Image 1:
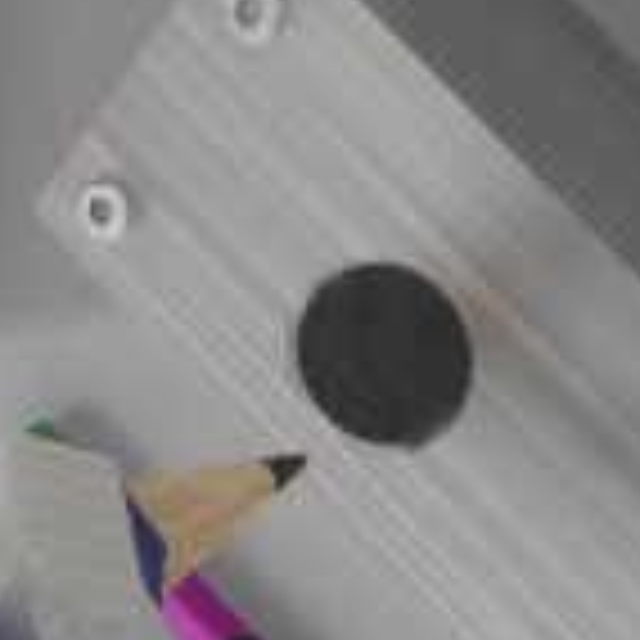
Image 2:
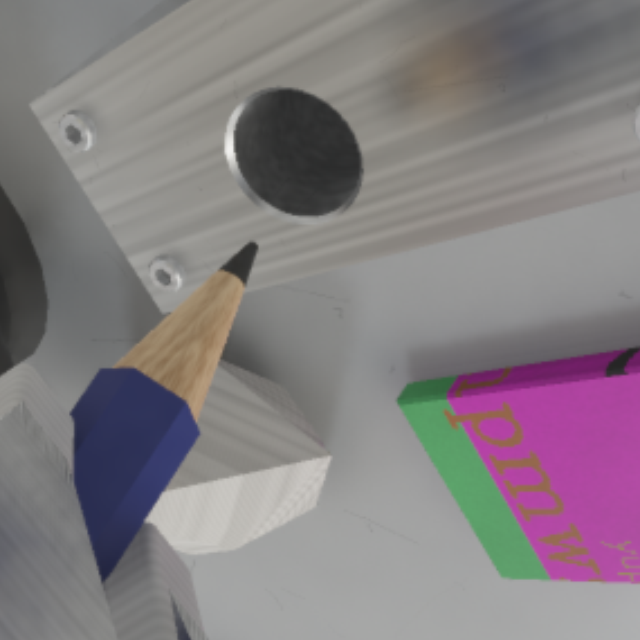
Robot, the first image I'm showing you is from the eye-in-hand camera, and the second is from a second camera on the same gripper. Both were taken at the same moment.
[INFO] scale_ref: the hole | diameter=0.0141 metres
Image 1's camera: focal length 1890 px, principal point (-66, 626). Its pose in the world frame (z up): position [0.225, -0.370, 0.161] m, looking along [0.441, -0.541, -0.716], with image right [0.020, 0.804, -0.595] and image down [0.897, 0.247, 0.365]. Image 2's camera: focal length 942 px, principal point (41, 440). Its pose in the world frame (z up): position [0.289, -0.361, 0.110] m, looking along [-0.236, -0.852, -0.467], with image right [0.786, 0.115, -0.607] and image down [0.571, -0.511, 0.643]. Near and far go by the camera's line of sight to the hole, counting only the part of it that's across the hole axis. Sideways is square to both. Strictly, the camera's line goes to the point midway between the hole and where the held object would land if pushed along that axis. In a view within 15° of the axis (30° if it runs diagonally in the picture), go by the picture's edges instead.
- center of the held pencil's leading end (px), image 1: (302, 459)
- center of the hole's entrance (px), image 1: (377, 358)
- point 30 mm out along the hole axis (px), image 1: (178, 481)
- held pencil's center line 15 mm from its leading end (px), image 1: (151, 531)
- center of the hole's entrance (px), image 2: (291, 159)
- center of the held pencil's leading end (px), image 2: (253, 245)
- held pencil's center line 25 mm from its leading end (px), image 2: (110, 460)
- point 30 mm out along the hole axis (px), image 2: (123, 333)
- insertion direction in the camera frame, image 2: [0.61, -0.64, 0.47]
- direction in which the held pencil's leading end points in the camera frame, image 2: [0.55, -0.79, 0.26]
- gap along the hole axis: 14.0 mm
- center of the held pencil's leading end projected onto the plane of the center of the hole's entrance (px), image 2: (324, 168)
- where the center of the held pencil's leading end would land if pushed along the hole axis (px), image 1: (386, 404)

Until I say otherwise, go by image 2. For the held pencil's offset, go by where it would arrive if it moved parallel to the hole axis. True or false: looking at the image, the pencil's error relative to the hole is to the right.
True

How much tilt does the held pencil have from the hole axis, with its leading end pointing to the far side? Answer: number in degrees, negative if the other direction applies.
-12.8

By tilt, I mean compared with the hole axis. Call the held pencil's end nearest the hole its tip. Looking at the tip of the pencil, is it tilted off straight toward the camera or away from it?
Toward

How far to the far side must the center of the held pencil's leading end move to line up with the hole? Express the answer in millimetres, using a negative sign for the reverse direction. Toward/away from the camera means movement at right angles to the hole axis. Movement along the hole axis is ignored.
1.9

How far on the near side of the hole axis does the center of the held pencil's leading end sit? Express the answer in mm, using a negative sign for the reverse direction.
1.9
